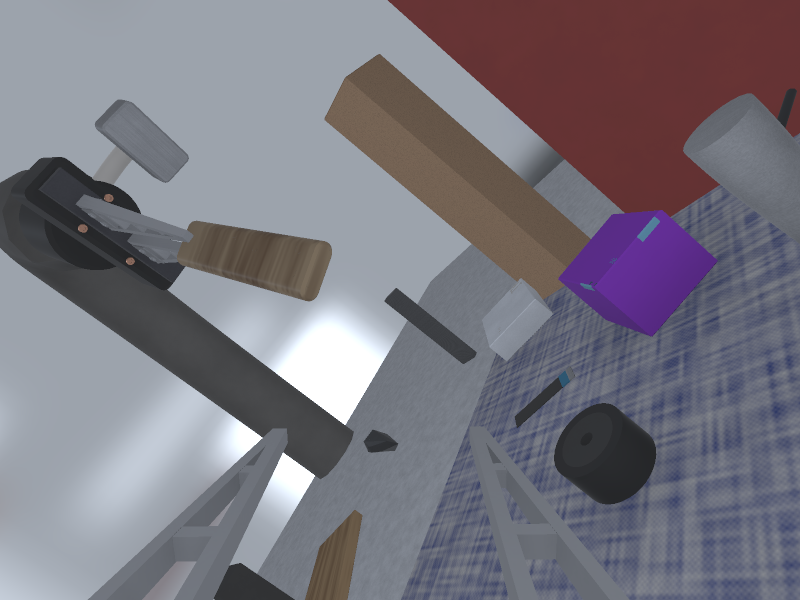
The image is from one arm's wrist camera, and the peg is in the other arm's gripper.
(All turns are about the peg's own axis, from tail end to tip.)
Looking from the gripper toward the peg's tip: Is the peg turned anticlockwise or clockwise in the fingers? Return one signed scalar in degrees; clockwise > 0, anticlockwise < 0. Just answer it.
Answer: 16.2
